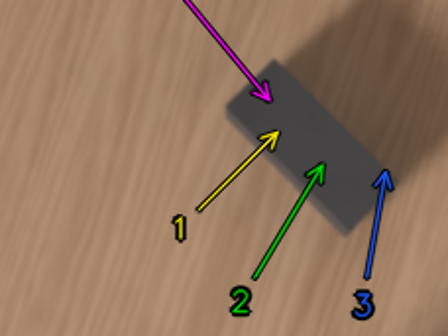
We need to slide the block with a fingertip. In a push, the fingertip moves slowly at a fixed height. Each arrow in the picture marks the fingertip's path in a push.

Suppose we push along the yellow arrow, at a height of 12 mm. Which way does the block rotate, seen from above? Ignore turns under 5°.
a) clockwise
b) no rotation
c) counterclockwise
a
